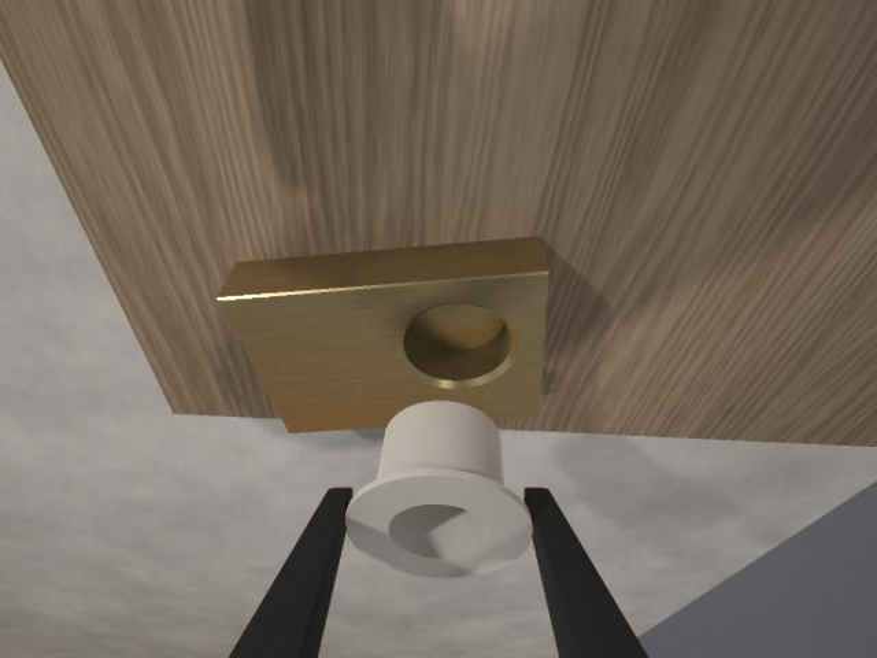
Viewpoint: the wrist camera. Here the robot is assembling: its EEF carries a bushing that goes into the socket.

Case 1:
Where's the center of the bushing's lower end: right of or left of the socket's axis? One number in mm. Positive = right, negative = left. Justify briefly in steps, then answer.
Leading end at (442, 441), socket at (457, 349)
Gap along the axis ≈ 27.1 mm
Pushed straight in, it lands at (442, 374)
Its miss has a component of 15.8 px left
Scale that way ≈ 2.99 px/mm
Offset = 15.8 / 2.99 = 5.3 mm
Answer: -5.3

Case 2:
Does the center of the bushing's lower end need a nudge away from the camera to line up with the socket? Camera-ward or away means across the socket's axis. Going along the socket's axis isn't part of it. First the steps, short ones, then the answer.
Leading end at (442, 441), socket at (457, 349)
Gap along the axis ≈ 27.1 mm
Pushed straight in, it lands at (442, 374)
Its miss has a component of 24.9 px away from the camera
Scale that way ≈ 2.05 px/mm
Offset = 24.9 / 2.05 = 12.1 mm
Answer: no

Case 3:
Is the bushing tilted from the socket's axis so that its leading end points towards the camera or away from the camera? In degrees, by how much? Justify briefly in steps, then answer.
Leading end at (442, 441)
20 mm back along its center line: (439, 500)
If it were straight, that would be at (443, 504)
The difference has a component of 3.5 px towards the camera
At about 1.81 px/mm, that's 3.5 / 1.81 = 1.9 mm
Its back end leans asin(1.9 / 20) = 5° that way, so its leading end points away from the camera
Answer: away, 5 deg
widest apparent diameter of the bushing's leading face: 116 px
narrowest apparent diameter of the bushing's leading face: 76 px
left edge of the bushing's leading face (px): (385, 440)
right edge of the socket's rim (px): (512, 348)
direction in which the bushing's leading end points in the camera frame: [0.05, -0.60, 0.80]
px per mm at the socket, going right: 3.1
